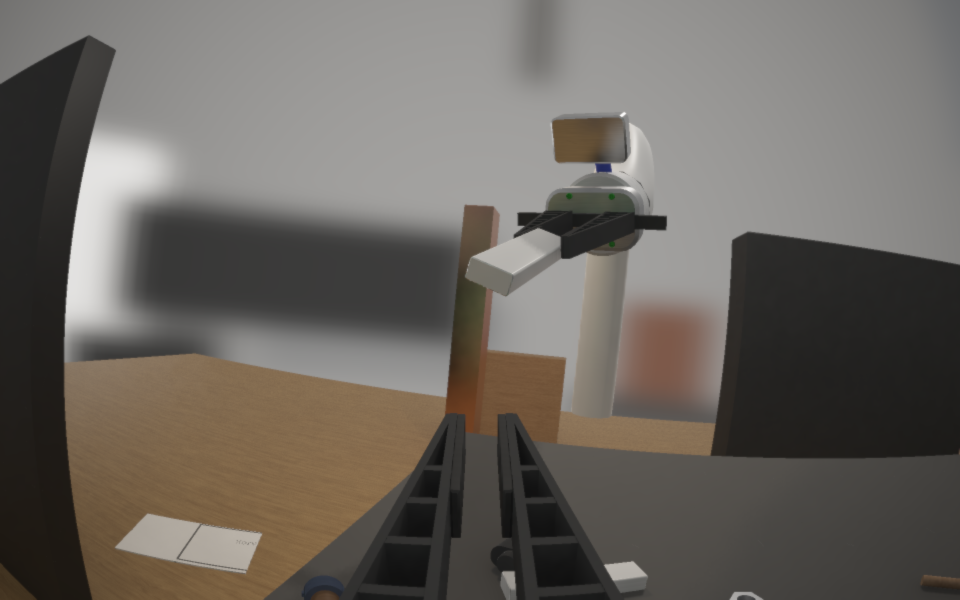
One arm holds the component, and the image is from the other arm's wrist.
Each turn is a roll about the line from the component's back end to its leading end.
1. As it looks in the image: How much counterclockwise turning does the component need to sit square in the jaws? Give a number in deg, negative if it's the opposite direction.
+20
